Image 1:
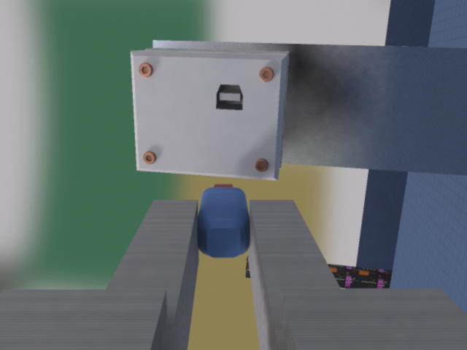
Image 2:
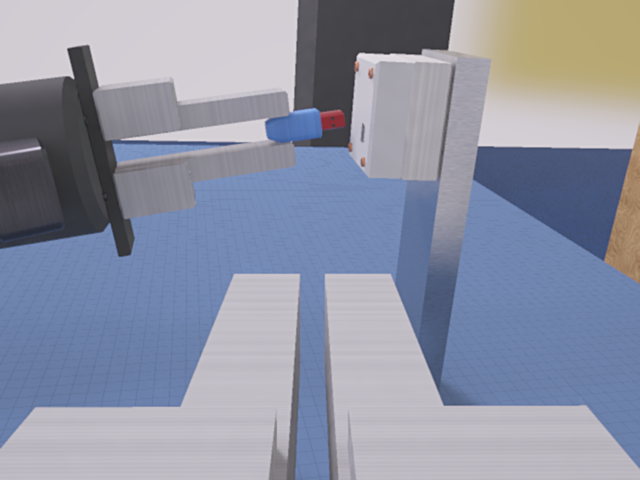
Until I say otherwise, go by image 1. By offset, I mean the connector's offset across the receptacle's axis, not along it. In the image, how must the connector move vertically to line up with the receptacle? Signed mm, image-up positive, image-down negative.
+31.0 mm
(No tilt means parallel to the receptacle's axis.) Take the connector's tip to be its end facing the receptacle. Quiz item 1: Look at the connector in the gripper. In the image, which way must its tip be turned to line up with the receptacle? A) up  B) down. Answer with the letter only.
A
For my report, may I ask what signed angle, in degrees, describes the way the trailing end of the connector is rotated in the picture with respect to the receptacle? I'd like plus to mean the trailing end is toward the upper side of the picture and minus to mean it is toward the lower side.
+4°
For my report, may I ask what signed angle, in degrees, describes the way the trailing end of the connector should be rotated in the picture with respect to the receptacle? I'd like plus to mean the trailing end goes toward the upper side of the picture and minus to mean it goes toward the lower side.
-4°
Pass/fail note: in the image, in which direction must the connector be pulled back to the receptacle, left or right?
Right
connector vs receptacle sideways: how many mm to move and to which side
1.4 mm, right
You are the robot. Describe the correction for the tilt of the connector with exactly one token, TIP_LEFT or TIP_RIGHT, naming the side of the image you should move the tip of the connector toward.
TIP_RIGHT
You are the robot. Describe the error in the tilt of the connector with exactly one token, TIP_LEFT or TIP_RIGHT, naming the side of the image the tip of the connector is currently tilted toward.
TIP_LEFT
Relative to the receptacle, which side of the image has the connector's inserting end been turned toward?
Left
